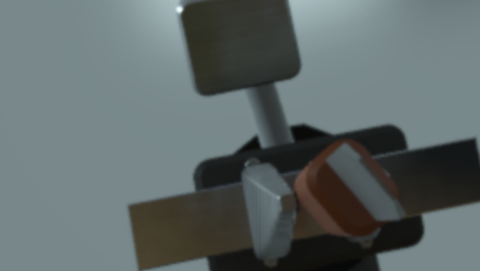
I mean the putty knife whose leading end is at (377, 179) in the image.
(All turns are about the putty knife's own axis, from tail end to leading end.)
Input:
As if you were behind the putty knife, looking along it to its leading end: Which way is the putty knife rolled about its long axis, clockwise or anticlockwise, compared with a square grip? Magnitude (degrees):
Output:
clockwise, 30°
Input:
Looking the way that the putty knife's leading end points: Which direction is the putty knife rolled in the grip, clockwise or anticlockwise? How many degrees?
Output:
clockwise, 30°
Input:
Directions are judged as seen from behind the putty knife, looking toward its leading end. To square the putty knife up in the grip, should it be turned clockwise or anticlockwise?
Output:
anticlockwise
